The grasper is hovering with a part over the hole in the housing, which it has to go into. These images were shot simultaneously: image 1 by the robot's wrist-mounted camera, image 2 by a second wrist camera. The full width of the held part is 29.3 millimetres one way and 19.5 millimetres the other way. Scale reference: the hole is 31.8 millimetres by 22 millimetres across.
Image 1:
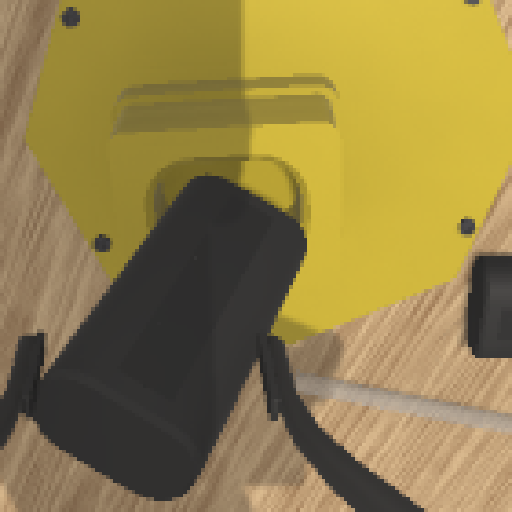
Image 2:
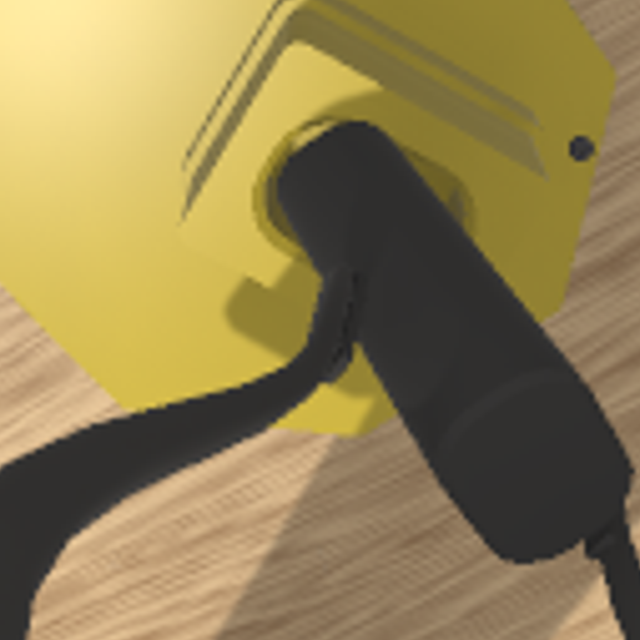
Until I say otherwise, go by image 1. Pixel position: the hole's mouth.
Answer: [227, 212]
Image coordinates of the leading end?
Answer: [240, 228]
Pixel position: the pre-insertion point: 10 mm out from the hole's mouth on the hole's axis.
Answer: [225, 232]
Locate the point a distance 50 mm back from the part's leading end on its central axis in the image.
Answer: [151, 377]
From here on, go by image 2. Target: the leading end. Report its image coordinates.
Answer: [356, 204]
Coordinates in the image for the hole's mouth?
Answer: [365, 212]
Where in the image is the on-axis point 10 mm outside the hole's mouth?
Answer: [366, 240]
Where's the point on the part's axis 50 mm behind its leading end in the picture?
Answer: [485, 394]
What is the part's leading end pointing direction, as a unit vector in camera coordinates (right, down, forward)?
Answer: [-0.38, -0.49, 0.78]
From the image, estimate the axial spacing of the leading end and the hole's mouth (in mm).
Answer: 4.0 mm
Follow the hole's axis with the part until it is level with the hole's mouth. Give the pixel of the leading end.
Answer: [356, 193]
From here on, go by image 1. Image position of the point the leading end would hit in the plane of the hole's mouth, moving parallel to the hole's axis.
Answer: [241, 220]
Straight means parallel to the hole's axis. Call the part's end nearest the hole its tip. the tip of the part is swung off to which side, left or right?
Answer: right
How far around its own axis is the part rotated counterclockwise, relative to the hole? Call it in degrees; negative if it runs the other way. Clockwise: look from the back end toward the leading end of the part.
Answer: -29
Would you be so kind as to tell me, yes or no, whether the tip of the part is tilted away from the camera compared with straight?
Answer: No
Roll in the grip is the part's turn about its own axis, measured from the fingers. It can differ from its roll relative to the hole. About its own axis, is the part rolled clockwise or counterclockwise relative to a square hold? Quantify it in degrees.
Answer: clockwise, 21°
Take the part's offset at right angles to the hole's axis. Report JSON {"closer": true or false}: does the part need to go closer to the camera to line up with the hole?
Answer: {"closer": true}
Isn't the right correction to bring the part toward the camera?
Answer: Yes
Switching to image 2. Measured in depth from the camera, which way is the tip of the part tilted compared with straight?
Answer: Toward the camera
